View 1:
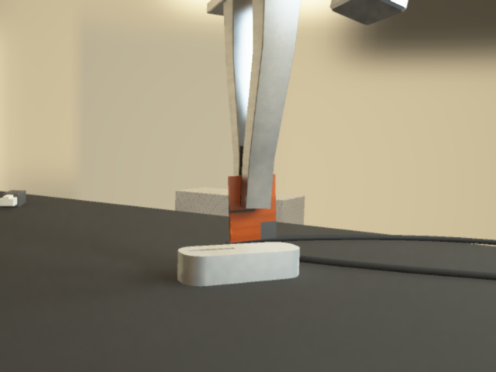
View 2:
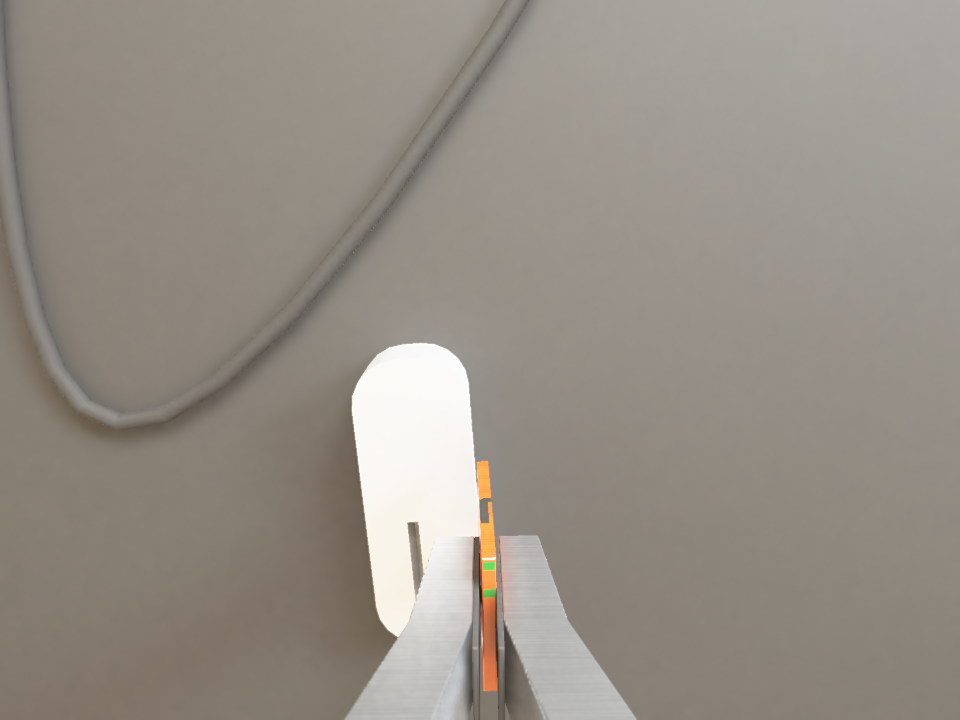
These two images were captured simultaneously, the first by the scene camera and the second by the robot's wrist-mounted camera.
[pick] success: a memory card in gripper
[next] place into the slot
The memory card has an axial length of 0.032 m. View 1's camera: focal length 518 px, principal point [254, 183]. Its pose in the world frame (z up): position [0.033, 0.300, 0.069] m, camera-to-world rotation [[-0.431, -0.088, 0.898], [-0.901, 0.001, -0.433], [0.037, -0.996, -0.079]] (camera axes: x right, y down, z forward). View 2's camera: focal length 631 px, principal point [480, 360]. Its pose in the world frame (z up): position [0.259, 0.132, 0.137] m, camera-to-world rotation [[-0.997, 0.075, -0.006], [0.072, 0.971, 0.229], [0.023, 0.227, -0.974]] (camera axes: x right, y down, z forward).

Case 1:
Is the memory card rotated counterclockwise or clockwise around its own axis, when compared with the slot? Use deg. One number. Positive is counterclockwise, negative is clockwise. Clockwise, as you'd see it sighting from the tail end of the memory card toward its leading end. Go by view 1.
-3

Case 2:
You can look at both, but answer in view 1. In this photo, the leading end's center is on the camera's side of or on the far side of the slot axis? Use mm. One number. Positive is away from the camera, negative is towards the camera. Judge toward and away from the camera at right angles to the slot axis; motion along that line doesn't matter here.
-7.4

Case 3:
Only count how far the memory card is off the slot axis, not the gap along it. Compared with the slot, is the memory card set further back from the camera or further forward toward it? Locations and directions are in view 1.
Further forward

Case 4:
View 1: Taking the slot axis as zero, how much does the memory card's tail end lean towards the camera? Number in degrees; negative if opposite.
1

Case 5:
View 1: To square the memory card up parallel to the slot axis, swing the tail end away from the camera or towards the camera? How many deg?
1° away

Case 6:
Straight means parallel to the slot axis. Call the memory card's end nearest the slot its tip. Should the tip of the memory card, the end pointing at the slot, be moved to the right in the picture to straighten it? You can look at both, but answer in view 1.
No

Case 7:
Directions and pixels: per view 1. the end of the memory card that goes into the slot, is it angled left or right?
right
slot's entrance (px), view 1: [211, 249]
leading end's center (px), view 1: [253, 239]
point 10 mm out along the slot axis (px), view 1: [212, 229]
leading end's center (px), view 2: [483, 516]
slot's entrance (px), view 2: [418, 573]
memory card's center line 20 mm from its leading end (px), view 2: [486, 578]
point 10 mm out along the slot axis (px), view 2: [414, 601]
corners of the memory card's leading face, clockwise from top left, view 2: [476, 461], [487, 461], [488, 567], [478, 568]
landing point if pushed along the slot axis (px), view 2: [482, 500]
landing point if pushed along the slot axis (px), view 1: [252, 253]

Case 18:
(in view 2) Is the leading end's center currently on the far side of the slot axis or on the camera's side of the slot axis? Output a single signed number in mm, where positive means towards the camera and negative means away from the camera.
17.5

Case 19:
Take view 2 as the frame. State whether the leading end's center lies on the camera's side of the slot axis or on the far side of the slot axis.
camera's side
